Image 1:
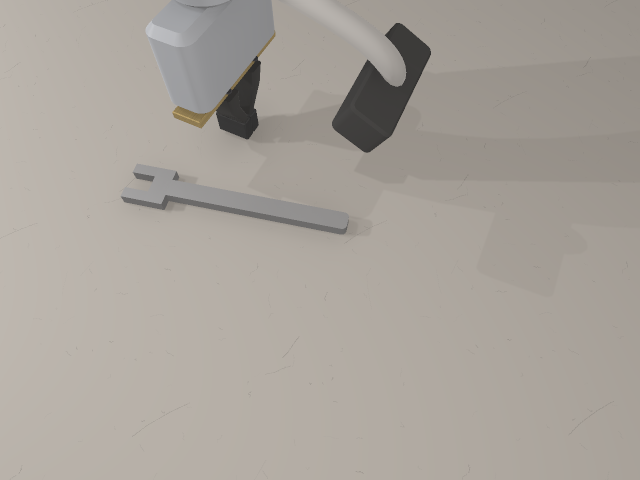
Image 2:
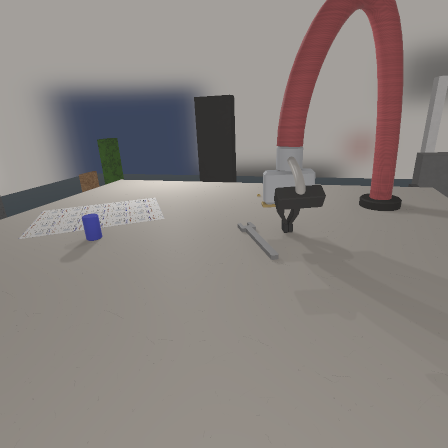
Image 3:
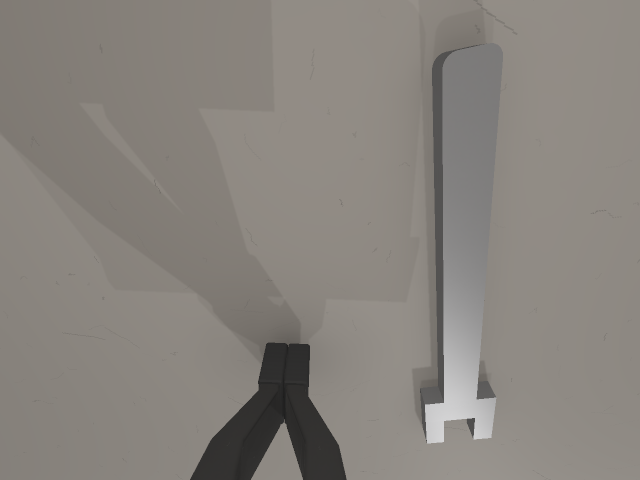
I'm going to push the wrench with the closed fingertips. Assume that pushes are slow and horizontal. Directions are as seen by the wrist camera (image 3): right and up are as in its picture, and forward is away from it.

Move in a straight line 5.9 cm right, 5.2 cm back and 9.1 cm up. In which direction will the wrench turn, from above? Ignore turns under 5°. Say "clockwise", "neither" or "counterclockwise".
clockwise

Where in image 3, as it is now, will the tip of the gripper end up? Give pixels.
(509, 76)

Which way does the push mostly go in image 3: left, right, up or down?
up

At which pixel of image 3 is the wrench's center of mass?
(458, 322)
